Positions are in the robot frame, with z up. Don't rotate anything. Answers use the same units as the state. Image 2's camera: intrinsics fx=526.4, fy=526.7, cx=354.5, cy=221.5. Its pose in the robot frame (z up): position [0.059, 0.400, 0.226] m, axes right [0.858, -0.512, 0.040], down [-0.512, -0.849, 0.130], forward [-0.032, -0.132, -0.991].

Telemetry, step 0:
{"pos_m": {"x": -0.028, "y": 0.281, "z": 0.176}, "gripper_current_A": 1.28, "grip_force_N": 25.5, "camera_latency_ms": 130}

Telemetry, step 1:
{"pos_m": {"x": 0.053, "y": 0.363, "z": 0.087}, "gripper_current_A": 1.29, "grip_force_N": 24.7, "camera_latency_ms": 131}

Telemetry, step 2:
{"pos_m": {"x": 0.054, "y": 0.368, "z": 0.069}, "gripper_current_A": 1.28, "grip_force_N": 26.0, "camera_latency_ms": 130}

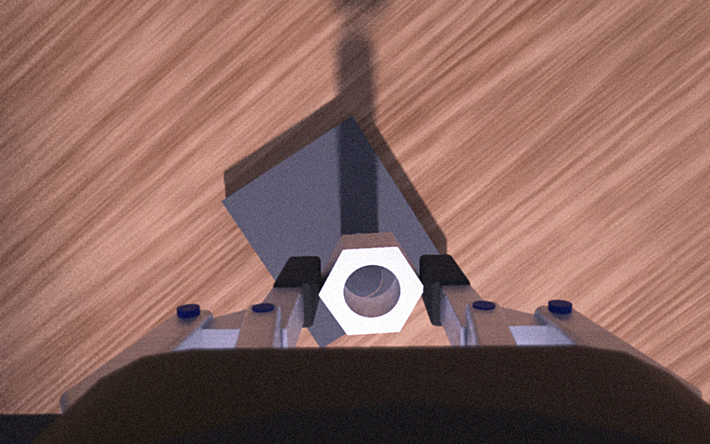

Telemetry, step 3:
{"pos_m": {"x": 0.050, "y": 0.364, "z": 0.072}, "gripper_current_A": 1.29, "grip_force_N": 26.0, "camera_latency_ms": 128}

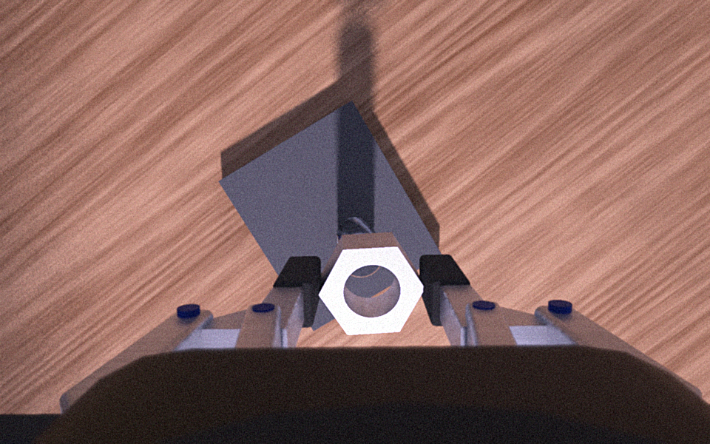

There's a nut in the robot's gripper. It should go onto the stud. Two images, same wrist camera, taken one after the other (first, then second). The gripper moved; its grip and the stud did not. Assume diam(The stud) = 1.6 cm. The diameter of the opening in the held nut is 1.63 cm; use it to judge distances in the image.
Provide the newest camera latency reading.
128 ms
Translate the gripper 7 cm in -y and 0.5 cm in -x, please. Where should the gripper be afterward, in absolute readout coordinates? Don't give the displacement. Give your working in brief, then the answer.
Now at {"x": 0.050, "y": 0.364, "z": 0.072}
Move by {"x": -0.005, "y": -0.070, "z": 0.000}
x: 0.050 - 0.005 = 0.045
y: 0.364 - 0.070 = 0.294
z: 0.072 + 0.000 = 0.072
Answer: {"x": 0.045, "y": 0.294, "z": 0.072}
